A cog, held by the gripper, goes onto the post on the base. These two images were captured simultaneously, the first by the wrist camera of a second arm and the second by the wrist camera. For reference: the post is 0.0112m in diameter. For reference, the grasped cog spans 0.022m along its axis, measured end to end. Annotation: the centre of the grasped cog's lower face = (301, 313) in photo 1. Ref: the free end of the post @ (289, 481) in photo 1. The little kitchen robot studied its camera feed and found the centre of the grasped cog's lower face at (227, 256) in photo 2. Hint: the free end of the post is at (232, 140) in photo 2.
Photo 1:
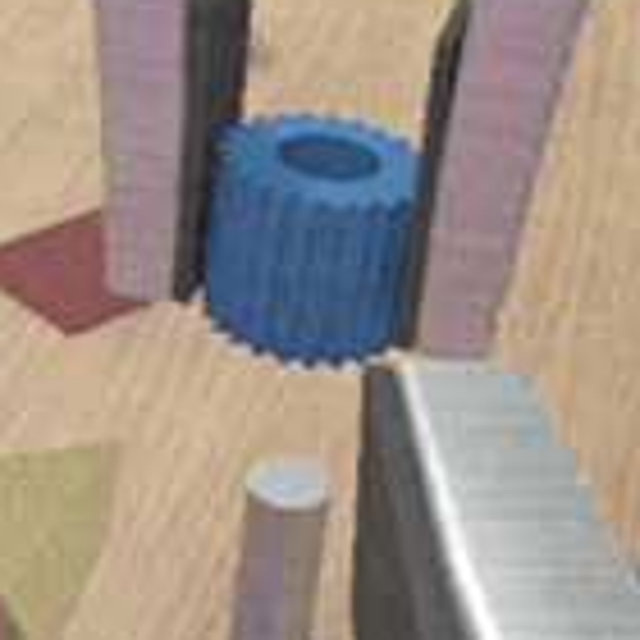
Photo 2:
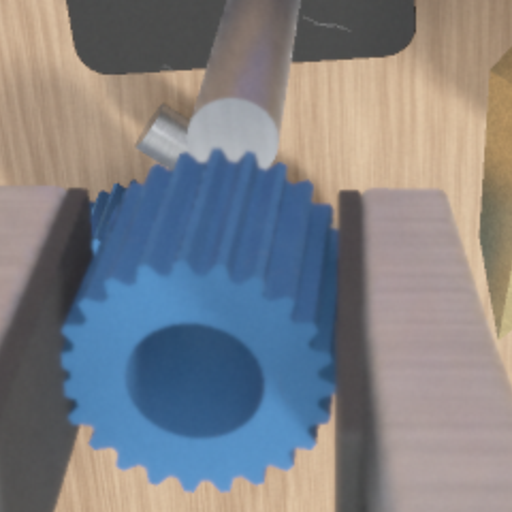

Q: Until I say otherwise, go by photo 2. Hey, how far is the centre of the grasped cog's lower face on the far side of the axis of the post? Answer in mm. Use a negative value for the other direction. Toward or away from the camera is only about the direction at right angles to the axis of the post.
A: 2.1

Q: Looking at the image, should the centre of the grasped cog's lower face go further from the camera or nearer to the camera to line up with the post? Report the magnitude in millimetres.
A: nearer, 2.1 mm

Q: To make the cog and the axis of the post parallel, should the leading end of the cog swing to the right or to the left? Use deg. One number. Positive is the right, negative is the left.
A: -2

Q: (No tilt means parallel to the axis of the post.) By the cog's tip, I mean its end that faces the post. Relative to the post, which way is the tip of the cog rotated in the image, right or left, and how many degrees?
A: Right, 2 degrees

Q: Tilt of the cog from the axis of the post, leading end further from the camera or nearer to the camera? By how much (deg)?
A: nearer, 1°
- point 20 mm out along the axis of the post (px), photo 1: (306, 352)
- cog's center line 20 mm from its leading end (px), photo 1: (326, 172)
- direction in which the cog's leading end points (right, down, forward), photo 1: [-0.11, 0.87, 0.49]
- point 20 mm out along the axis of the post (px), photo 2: (215, 218)
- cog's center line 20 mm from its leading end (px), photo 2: (198, 368)
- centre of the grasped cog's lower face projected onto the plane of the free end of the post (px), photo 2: (246, 158)
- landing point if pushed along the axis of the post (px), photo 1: (282, 468)

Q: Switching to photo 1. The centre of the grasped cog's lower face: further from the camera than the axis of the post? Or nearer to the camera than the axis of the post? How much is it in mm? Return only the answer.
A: further, 2.7 mm

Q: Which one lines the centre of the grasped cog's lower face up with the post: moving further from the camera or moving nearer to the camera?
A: nearer
